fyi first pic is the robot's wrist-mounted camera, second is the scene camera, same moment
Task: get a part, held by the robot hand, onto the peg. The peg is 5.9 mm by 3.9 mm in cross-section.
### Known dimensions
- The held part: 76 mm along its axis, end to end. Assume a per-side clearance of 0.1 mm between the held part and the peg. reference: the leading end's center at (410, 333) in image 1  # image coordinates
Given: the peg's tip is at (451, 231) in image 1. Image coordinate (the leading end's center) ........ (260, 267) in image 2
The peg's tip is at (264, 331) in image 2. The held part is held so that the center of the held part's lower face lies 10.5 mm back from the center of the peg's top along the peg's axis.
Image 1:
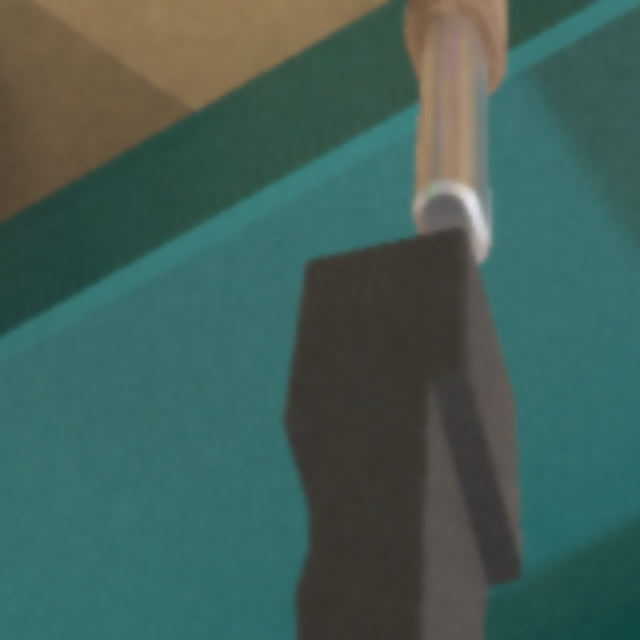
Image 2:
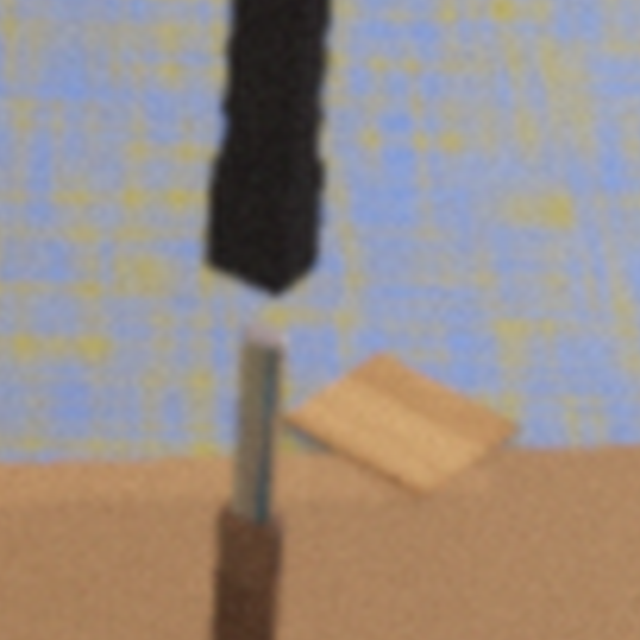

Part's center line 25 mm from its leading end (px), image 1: (397, 633)
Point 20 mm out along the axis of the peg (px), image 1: (446, 418)
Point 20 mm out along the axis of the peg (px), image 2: (274, 192)
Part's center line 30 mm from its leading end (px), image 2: (277, 51)
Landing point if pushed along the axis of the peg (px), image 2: (255, 339)
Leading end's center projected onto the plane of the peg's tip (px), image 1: (415, 241)
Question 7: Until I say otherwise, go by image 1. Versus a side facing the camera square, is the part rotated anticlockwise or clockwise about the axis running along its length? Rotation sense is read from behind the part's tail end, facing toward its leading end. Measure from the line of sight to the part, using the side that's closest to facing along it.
Anticlockwise
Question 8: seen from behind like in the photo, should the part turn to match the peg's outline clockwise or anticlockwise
anticlockwise
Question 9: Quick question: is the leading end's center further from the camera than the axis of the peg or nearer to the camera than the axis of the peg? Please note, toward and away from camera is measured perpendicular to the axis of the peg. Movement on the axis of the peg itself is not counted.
Further
